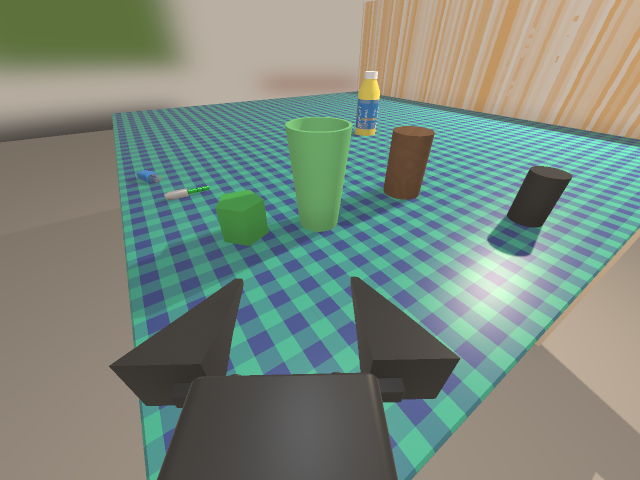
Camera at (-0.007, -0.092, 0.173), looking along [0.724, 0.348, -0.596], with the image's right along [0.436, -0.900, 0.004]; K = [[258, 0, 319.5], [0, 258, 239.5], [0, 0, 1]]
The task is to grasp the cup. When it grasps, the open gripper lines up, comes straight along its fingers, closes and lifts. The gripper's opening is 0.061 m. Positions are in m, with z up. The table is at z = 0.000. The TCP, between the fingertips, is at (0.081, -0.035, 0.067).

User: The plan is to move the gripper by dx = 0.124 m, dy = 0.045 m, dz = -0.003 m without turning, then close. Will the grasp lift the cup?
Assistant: No

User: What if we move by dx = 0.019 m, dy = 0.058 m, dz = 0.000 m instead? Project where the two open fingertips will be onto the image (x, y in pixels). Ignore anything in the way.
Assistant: (194, 236) and (281, 235)

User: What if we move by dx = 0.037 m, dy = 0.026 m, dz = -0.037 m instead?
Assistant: (255, 273) and (332, 271)

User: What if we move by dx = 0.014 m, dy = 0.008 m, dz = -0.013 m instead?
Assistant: (251, 276) and (345, 275)

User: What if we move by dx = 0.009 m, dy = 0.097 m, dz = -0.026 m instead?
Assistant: (157, 257) and (236, 256)
